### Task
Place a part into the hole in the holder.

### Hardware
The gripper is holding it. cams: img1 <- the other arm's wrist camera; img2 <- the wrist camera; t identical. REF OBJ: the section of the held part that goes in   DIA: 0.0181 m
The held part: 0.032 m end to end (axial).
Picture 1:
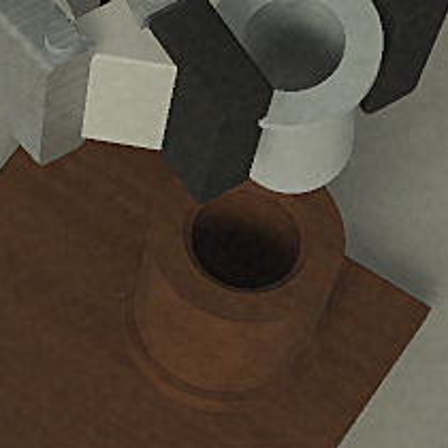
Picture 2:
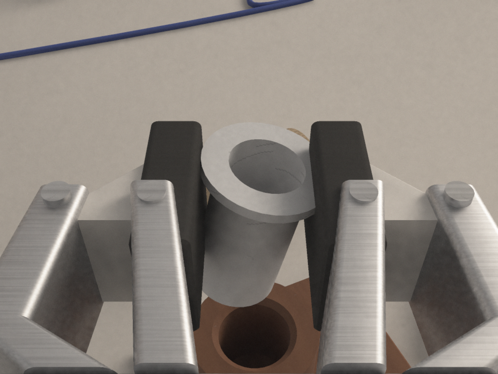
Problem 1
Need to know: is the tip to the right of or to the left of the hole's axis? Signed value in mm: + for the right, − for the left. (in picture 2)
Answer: -5

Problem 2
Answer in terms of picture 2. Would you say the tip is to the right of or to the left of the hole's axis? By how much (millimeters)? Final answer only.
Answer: left, 5 mm

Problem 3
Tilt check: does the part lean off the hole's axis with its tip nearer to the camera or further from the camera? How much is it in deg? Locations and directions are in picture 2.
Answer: 0 degrees

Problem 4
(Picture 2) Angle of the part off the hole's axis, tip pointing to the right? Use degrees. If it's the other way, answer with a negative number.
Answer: -12
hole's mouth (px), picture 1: [247, 234]
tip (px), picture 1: [293, 137]
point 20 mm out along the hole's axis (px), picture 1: [266, 174]
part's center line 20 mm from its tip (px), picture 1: [293, 81]
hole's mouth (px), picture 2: [254, 331]
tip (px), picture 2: [234, 271]
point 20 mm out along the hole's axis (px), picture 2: [255, 284]
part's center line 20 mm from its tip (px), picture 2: [253, 210]
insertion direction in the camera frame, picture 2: [0.00, 0.71, 0.70]
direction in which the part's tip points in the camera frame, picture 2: [-0.20, 0.70, 0.68]
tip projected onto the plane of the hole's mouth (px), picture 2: [236, 334]
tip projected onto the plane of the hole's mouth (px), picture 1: [267, 218]

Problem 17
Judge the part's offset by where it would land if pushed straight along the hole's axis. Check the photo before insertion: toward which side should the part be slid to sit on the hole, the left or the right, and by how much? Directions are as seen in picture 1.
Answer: The left, 2 mm

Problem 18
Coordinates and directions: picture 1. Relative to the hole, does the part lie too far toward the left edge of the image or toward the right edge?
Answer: It lies too far toward the right edge.
